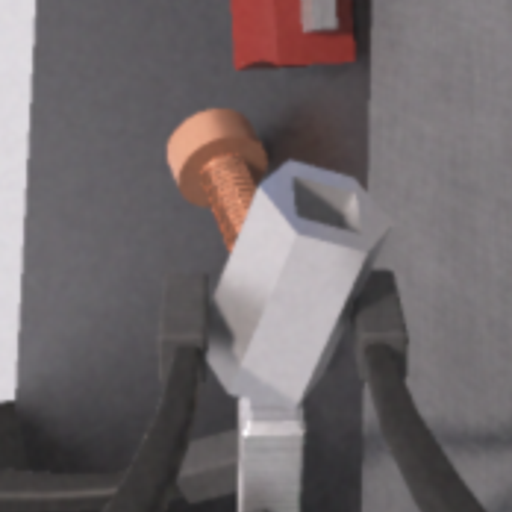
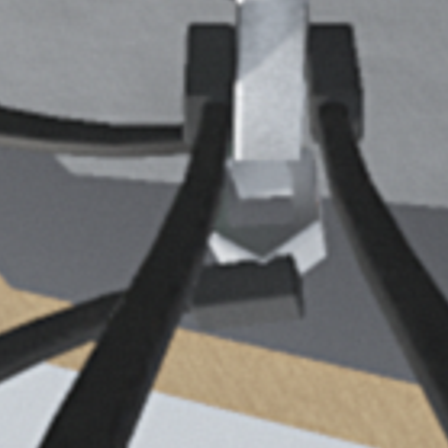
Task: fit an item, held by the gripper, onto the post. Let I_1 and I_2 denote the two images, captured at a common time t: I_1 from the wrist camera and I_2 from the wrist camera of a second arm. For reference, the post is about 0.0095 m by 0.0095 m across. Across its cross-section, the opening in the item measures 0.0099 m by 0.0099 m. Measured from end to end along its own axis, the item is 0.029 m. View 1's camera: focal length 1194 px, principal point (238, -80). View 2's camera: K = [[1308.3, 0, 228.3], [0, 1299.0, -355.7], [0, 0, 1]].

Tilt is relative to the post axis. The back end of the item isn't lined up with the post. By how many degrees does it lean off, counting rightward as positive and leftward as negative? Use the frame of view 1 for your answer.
+17°
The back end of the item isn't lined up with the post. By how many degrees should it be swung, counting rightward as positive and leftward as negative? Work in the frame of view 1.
-17°
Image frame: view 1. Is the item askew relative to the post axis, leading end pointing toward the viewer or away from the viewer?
toward
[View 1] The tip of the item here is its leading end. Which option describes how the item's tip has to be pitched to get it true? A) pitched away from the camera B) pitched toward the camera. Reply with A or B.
A
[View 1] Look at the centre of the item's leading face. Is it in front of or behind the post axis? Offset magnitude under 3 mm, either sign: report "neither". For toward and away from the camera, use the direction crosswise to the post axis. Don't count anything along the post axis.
neither
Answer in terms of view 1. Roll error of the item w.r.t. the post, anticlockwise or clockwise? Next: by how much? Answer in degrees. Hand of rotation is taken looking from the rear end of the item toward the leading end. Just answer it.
clockwise, 2°
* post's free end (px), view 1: (272, 403)
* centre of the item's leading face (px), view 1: (259, 359)
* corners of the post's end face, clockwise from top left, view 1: (246, 383), (295, 382), (299, 424), (248, 425)
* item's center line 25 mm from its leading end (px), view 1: (316, 228)
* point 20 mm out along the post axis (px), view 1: (276, 309)
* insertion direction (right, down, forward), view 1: [-0.02, 0.88, 0.47]
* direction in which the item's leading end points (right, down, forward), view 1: [-0.32, 0.88, 0.35]
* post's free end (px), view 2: (267, 135)
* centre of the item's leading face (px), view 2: (259, 189)
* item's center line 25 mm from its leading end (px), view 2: (269, 221)
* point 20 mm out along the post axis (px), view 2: (265, 206)
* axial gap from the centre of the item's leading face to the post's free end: 10.9 mm
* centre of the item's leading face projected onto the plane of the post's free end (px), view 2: (259, 150)
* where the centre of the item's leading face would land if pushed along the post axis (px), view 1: (257, 409)
